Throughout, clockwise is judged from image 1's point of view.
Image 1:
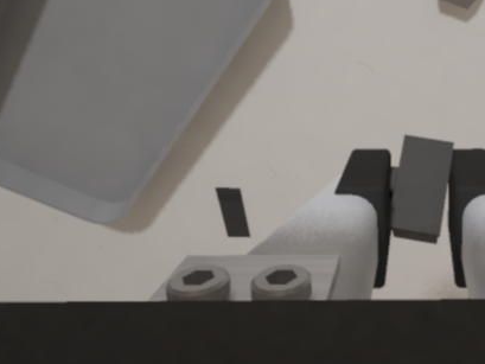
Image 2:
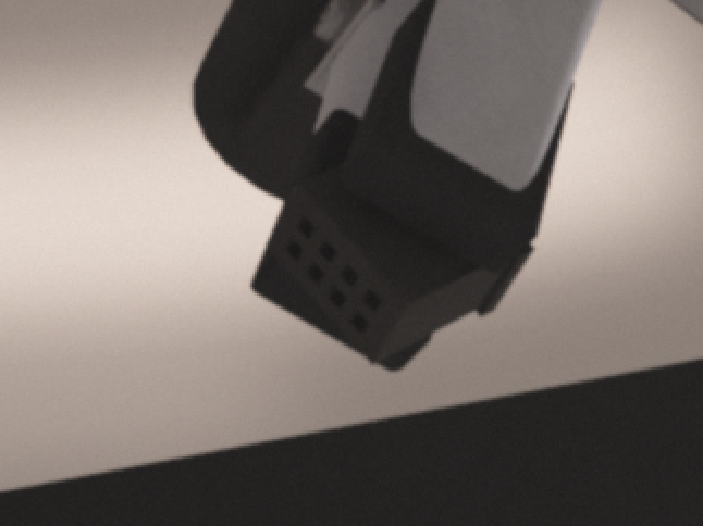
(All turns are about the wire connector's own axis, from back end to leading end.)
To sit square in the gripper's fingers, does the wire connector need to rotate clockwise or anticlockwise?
Anticlockwise
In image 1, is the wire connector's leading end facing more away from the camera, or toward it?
Away
